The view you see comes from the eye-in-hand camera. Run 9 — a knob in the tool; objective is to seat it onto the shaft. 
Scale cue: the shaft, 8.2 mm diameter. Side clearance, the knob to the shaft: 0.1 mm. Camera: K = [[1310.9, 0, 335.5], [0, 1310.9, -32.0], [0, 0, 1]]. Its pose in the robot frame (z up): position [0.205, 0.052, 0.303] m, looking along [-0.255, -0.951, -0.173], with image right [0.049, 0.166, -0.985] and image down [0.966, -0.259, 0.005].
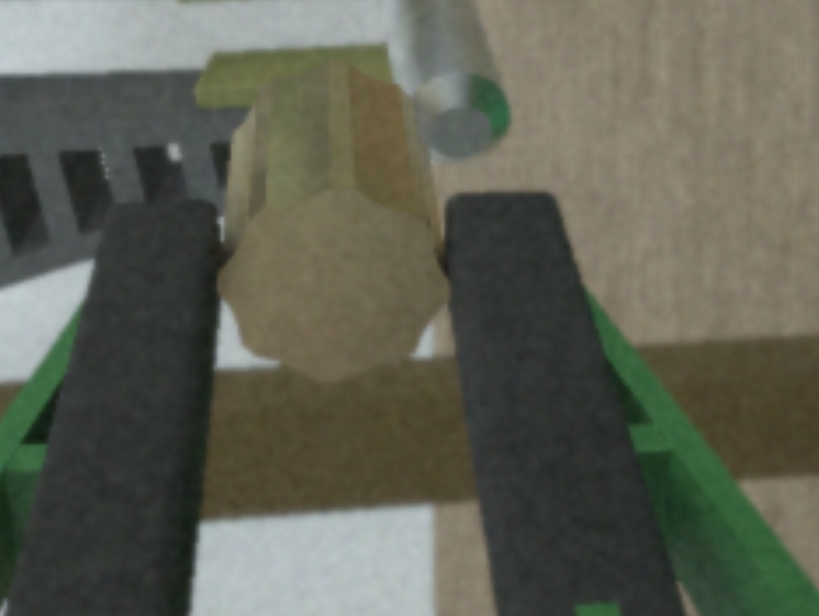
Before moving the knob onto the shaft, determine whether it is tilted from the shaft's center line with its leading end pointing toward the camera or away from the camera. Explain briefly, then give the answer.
If it were straight, the knob would be seen about 34° from end-on
It's seen about 31° from end-on
Its rear end leans 34 - 31 = 3° toward the camera, so its leading end points away from the camera
Answer: away
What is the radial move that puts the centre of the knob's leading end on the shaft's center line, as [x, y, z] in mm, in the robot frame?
[-0.1, 1.3, -9.6]
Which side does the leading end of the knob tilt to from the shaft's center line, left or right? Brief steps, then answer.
Leading end at (330, 146)
10 mm back along its center line: (332, 224)
If it were straight, that would be at (338, 231)
The difference has a component of 4.6 px left
At about 15.16 px/mm, that's 4.6 / 15.16 = 0.3 mm
Its rear end leans asin(0.3 / 10) = 2° that way, so its leading end points right
Answer: right
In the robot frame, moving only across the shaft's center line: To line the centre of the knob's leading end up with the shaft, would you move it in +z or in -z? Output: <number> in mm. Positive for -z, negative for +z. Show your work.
Move right ≈ 9.6 mm, along [-0.12, 0.23, -0.97]
Move away from the camera ≈ 1.4 mm, along [0.74, -0.62, -0.24]
z: 9.6 × -0.97 + 1.4 × -0.24 = -9.6 mm
Answer: +9.6
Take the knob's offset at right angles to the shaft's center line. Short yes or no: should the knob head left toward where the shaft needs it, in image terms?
No
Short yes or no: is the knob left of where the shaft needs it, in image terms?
Yes
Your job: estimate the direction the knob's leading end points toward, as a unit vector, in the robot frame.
[-0.61, -0.78, -0.14]
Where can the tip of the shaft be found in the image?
(460, 132)
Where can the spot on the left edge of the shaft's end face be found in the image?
(429, 138)
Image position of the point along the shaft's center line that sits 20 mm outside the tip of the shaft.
(508, 317)
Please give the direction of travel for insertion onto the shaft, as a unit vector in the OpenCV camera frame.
[-0.06, -0.44, 0.90]
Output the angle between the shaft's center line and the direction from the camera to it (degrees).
34°
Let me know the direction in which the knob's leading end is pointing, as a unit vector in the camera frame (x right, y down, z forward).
[-0.02, -0.39, 0.92]
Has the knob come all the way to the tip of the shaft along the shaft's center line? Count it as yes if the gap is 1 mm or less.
yes
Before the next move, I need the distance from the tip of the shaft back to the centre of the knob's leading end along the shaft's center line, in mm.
0.8 mm
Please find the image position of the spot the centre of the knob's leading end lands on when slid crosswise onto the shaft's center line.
(462, 139)
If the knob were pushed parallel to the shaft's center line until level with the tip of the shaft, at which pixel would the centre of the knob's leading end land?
(329, 140)
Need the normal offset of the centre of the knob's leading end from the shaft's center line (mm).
9.7 mm
